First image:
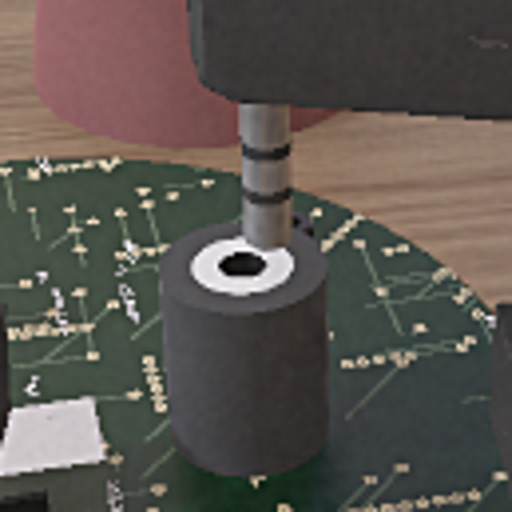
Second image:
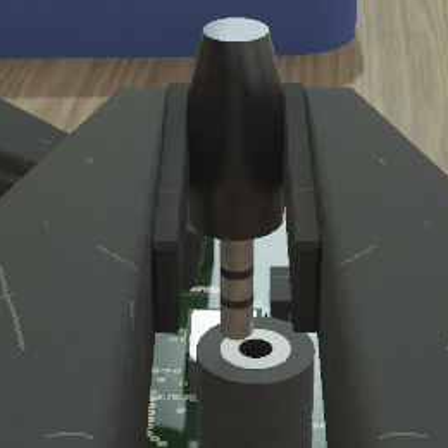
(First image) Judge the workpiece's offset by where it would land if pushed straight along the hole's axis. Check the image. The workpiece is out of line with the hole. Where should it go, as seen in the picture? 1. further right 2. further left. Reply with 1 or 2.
2
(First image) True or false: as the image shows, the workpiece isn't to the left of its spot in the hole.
True
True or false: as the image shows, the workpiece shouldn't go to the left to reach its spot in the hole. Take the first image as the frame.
False
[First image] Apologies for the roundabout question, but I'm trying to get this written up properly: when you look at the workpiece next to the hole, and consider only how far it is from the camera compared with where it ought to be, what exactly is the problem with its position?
It's too close to the camera
